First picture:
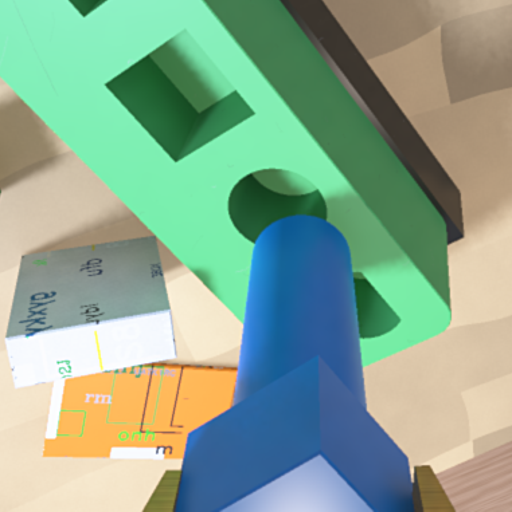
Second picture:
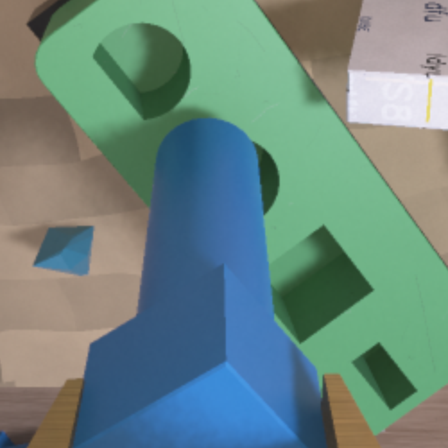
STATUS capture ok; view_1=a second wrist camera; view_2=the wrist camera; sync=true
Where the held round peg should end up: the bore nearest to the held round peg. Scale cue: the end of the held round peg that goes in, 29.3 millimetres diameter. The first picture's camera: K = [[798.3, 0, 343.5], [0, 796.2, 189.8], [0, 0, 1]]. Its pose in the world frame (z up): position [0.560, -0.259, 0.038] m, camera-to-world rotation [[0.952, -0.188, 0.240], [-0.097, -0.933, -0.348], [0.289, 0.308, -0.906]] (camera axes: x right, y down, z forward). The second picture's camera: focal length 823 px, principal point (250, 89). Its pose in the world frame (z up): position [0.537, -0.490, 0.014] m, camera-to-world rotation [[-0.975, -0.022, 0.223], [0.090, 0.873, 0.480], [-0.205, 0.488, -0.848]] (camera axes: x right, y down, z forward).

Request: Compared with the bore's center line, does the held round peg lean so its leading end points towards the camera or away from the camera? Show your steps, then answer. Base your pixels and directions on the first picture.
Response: If it were straight, the held round peg would be seen about 39° from end-on
It's seen about 29° from end-on
Its back end leans 39 - 29 = 10° towards the camera, so its leading end points away from the camera
Final answer: away
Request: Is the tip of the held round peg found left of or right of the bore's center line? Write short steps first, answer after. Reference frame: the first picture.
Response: Leading end at (301, 259), bore at (277, 210)
Gap along the axis ≈ 9.2 mm
Pushed straight in, it lands at (305, 240)
Its miss has a component of 33.2 px right
Scale that way ≈ 3.31 px/mm
Offset = 33.2 / 3.31 = 10.0 mm
Final answer: right
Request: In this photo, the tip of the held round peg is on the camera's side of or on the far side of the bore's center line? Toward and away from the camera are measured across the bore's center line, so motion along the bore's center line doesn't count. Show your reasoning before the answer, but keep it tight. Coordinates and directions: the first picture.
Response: The first picture: leading end at (301, 259), bore at (277, 210)
The second picture: leading end at (206, 163), bore at (231, 184)
Let g be the gap along the axis, d the offset away from the first picture's camera, and s the offset to the right in the first picture
s ≈ 10.0 mm
In the first picture it looks 12.3 mm out along the axis: 0.59 g + 0.81 d - 0.03 s = 12.3
In the second picture it looks -8.1 mm out along the axis: 0.39 g - 0.8 d - 0.45 s = -8.1
Solving: g = 9.1 mm, d = 8.9 mm
Final answer: far side
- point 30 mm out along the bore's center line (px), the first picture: (261, 274)
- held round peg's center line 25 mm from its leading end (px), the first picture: (301, 305)
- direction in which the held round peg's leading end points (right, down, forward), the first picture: [-0.04, -0.41, 0.91]
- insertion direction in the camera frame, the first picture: [0.07, -0.55, 0.83]
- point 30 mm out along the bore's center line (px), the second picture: (245, 225)
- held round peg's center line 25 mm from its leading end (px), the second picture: (206, 210)
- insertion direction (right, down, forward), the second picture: [-0.16, -0.26, 0.95]
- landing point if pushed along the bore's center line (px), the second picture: (203, 152)
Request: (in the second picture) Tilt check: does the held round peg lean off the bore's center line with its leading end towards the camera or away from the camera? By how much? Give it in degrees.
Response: 7° towards
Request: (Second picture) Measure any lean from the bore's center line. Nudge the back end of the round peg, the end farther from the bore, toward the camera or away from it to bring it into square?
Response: Toward the camera
